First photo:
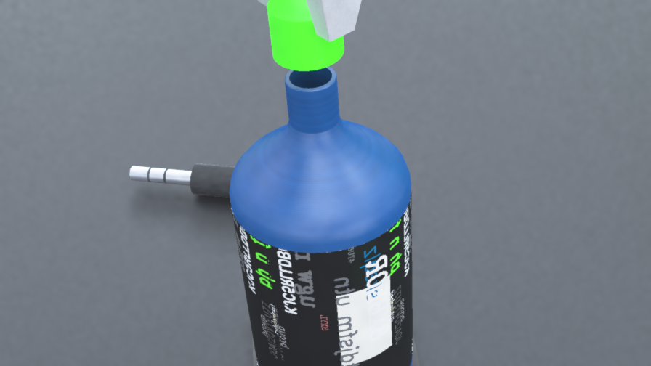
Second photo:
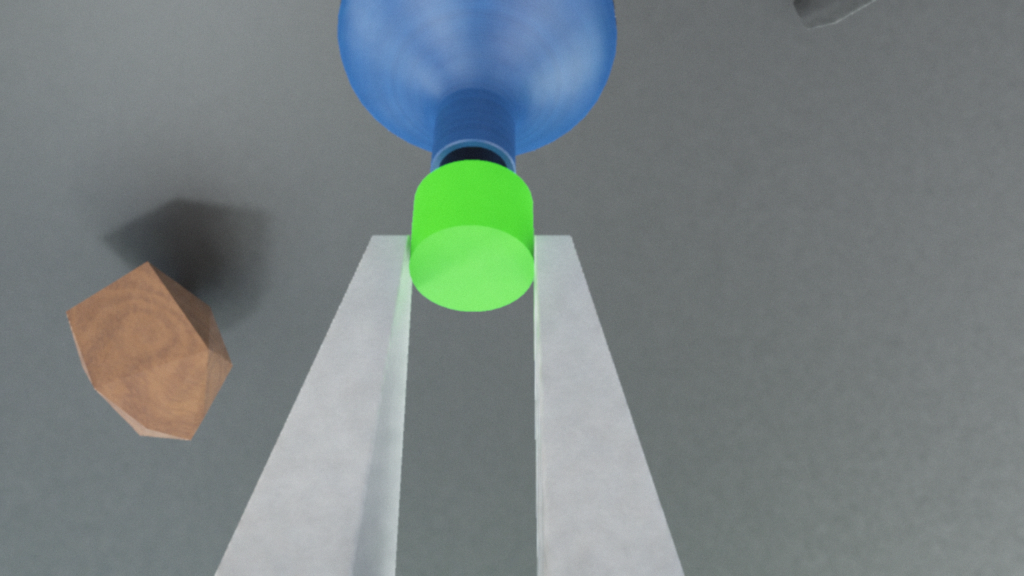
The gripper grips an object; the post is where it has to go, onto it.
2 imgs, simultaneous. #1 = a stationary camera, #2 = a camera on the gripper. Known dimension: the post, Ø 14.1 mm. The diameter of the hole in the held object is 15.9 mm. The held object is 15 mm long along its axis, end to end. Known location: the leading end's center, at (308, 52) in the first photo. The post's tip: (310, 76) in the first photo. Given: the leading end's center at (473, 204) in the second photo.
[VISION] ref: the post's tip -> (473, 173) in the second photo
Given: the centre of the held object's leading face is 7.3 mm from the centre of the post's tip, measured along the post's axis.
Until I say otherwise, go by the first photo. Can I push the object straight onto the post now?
Yes. It's lined up and straight, so guide it straight on.
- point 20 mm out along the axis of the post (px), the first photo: (304, 10)
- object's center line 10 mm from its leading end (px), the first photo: (305, 19)
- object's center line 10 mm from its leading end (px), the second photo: (472, 248)
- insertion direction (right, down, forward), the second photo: [0.00, -0.74, 0.67]
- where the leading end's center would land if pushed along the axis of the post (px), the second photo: (474, 174)
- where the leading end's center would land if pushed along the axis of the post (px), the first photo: (310, 75)
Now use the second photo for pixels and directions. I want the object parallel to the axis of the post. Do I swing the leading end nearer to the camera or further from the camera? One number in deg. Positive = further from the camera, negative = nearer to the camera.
0
